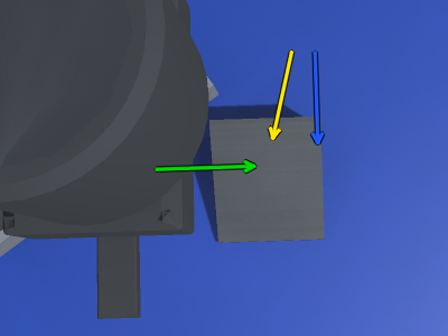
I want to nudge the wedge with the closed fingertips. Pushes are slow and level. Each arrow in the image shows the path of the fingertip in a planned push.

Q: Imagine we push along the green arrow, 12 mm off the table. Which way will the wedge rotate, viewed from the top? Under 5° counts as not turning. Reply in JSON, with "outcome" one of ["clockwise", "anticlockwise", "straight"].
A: {"outcome": "straight"}
